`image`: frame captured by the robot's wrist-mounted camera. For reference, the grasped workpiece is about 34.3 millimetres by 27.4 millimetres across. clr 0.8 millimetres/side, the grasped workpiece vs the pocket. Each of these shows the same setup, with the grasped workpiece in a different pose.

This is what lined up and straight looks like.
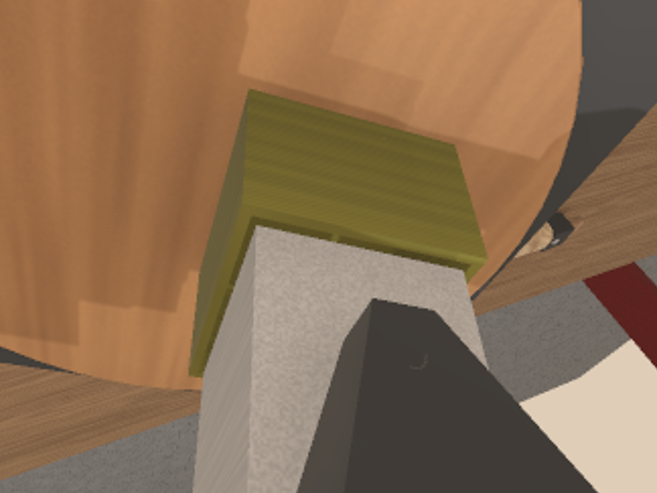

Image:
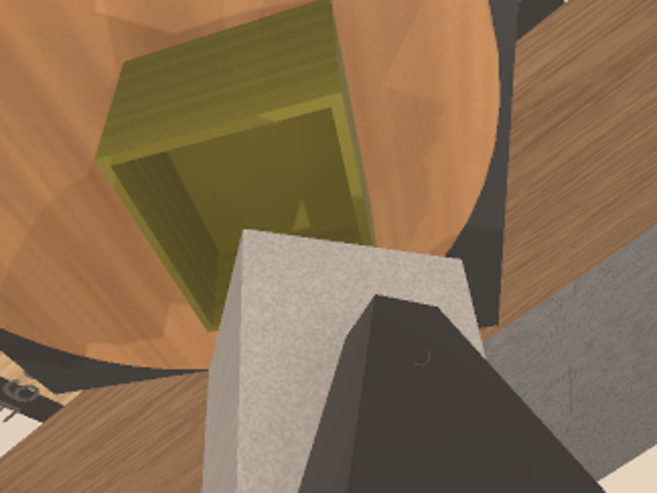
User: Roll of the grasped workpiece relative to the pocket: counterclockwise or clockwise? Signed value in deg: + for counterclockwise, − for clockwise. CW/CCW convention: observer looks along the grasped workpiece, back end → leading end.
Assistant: -29
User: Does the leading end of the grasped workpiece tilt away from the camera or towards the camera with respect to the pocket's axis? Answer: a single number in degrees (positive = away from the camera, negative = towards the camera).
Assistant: -3
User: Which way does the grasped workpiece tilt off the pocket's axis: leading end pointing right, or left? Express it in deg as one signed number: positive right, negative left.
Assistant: -1
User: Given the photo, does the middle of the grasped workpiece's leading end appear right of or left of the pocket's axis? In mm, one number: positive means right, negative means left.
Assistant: 8.3
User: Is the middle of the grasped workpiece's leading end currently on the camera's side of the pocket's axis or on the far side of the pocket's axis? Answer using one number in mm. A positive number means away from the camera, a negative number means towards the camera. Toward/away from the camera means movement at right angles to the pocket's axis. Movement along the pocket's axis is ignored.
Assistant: 6.1

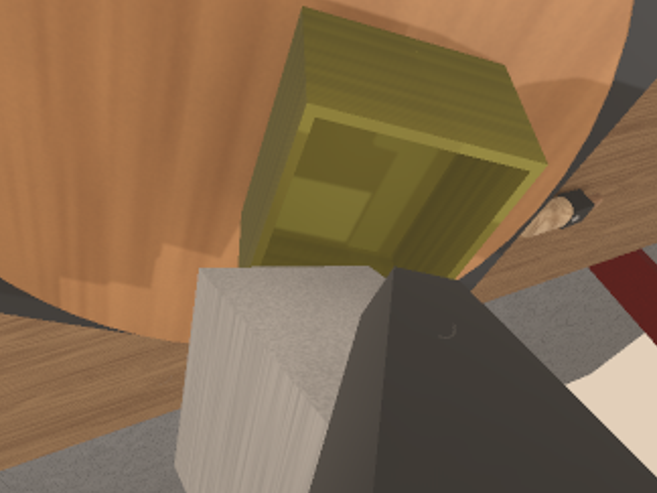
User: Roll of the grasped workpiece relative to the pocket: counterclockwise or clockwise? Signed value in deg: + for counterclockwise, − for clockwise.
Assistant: -1
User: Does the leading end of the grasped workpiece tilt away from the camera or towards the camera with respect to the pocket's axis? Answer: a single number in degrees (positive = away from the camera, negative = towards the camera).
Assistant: 18
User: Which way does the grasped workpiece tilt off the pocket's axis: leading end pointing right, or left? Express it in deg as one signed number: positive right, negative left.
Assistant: -28
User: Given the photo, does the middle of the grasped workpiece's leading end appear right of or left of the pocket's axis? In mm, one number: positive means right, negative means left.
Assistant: -16.1
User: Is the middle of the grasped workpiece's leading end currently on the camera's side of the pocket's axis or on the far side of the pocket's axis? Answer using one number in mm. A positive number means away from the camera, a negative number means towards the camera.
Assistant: 12.5

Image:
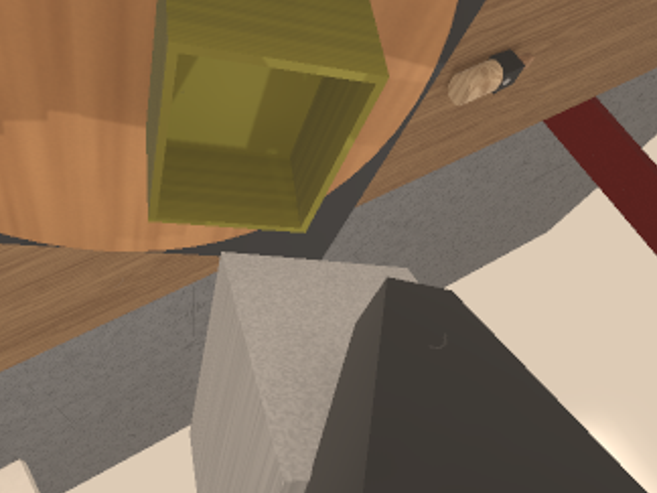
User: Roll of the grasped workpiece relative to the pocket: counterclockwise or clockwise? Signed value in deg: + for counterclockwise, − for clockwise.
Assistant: -1
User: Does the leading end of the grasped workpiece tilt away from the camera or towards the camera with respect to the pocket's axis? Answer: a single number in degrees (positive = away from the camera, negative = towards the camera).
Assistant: 27
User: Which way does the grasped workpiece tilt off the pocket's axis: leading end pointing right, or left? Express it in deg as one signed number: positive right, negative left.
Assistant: -8
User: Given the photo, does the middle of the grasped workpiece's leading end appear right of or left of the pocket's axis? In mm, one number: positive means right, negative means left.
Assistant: 2.3
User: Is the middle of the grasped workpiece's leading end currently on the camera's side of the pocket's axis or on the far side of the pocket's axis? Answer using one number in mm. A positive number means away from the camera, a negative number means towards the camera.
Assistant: 6.8

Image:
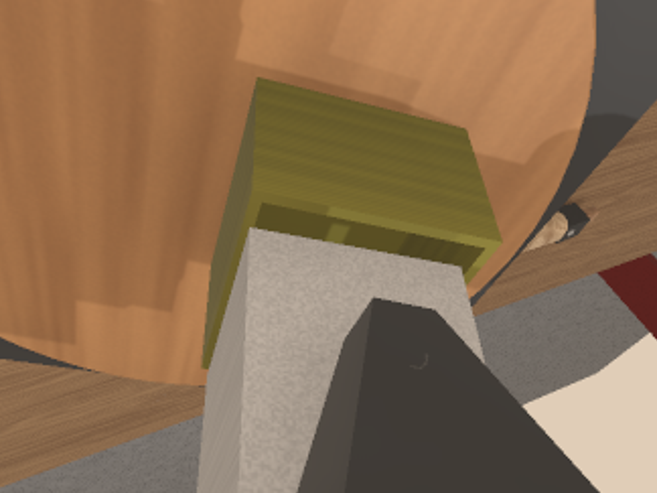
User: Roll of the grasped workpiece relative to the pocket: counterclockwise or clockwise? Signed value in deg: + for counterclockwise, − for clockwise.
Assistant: 1
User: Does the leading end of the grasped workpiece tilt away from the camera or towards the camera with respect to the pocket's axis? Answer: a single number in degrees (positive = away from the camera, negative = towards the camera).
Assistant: 0
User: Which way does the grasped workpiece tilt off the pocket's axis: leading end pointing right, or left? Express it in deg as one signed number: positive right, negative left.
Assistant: 0
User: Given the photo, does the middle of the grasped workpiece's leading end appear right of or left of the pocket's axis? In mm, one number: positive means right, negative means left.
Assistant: -1.9
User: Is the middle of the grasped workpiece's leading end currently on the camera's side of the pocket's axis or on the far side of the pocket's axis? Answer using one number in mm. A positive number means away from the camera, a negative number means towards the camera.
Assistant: 1.2

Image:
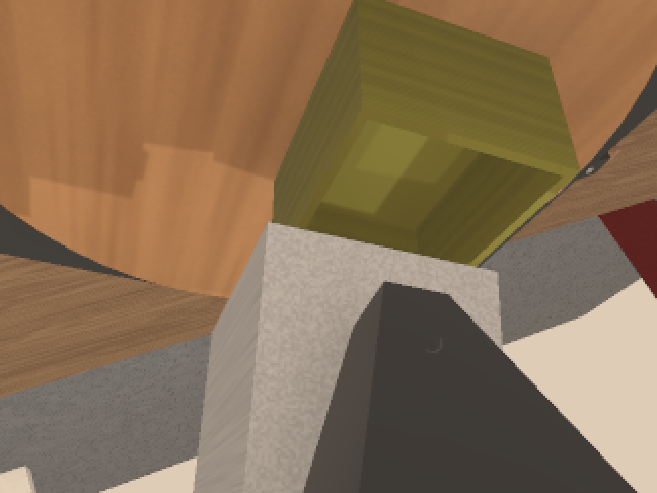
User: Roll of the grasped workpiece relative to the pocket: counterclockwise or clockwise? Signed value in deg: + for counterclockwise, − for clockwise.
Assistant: 1
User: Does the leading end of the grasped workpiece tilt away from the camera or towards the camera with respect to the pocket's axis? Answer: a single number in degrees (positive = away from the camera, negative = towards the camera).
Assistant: -7
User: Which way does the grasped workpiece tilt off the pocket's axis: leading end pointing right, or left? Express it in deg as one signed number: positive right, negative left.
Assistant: 3
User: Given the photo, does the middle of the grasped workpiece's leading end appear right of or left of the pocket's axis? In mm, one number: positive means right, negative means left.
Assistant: -10.7
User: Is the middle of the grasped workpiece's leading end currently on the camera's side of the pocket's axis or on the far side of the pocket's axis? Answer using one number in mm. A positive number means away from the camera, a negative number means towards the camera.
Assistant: -6.1

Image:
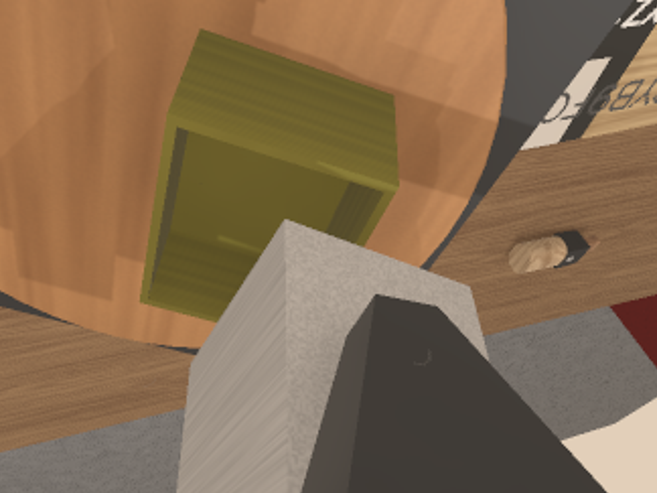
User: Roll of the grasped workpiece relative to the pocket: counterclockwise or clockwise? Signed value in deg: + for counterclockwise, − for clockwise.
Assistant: -9
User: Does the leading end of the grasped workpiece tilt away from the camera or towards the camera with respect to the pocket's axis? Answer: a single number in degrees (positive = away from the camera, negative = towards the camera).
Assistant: -2
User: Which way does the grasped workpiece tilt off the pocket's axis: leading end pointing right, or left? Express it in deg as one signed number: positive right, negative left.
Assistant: -6
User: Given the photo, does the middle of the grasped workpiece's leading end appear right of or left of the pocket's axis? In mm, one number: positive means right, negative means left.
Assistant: 11.4
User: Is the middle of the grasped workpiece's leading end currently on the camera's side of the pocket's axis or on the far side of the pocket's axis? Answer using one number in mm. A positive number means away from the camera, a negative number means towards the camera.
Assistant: 1.7

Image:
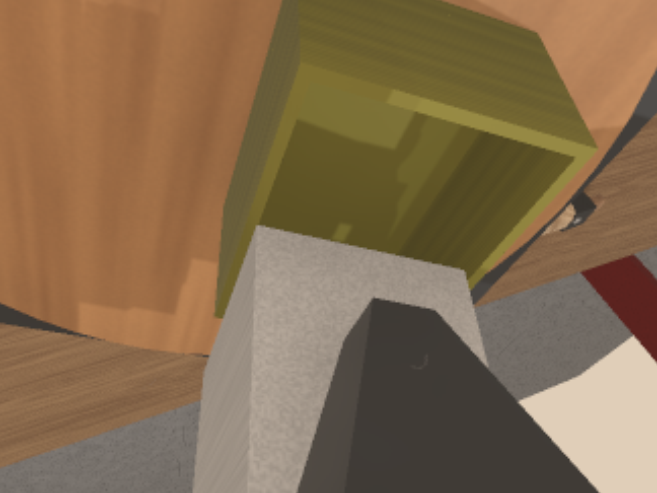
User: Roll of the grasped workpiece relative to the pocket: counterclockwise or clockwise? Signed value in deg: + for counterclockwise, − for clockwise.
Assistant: 0
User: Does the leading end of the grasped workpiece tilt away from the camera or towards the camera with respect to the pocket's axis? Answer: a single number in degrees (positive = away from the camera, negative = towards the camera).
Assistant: 0
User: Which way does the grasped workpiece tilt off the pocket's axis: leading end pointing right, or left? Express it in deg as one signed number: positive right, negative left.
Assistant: 0
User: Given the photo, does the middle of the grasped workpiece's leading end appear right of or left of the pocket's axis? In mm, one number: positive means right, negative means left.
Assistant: -8.2
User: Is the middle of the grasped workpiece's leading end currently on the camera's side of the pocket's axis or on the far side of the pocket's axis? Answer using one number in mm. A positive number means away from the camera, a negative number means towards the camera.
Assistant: 15.0
